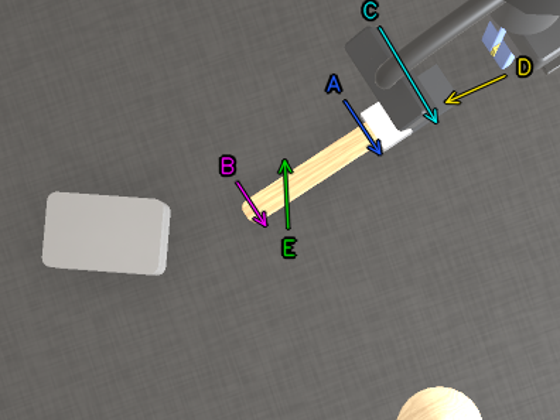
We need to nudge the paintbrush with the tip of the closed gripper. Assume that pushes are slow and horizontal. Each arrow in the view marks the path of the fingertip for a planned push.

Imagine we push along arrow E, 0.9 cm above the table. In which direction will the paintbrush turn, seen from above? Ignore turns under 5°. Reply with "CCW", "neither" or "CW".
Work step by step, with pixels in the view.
The push goes from (288, 228) to (284, 161).
In the view, it goes mostly up.
The center of mass is at (362, 139).
The push's line passes left of the center of mass.
Pushing up, left of the center of mass, turns it clockwise.
Answer: CW
